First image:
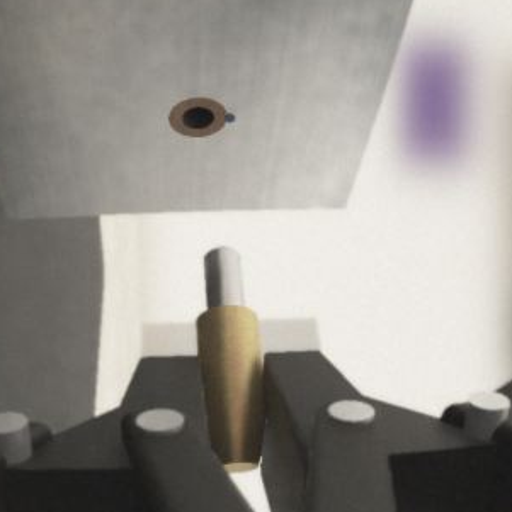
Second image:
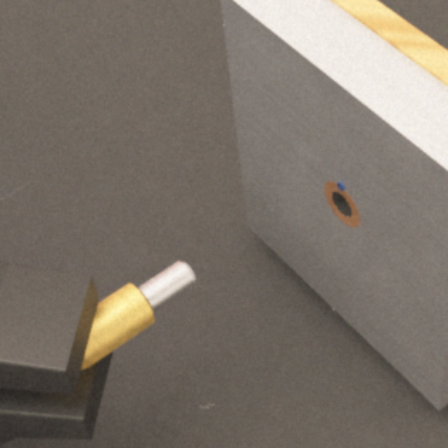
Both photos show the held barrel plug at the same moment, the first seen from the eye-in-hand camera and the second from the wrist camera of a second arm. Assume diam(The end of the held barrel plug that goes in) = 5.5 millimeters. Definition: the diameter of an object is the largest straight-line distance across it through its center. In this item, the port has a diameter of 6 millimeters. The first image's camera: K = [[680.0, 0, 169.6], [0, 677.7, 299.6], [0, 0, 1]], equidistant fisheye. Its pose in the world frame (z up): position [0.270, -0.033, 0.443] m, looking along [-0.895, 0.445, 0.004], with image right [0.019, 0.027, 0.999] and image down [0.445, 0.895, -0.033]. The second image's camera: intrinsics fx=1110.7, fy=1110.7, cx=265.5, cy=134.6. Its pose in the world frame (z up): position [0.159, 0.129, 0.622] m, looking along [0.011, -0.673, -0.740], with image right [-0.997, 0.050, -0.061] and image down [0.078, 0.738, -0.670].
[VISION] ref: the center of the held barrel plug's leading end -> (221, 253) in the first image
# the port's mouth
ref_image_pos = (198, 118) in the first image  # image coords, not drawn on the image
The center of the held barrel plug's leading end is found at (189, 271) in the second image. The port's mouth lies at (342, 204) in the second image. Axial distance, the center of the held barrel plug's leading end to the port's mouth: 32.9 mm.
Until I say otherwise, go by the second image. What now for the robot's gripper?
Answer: Move the held barrel plug 6 mm toward the bottom of the picture and 2 mm nearer to the camera. Then push it straight in.
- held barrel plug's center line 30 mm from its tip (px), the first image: (236, 450)
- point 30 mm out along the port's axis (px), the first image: (208, 257)
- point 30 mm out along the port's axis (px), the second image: (222, 287)
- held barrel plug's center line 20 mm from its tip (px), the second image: (100, 330)
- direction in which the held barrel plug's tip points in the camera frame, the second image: [0.78, -0.49, 0.38]
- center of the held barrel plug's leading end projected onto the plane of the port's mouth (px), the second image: (321, 181)
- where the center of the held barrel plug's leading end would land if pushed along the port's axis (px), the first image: (207, 94)
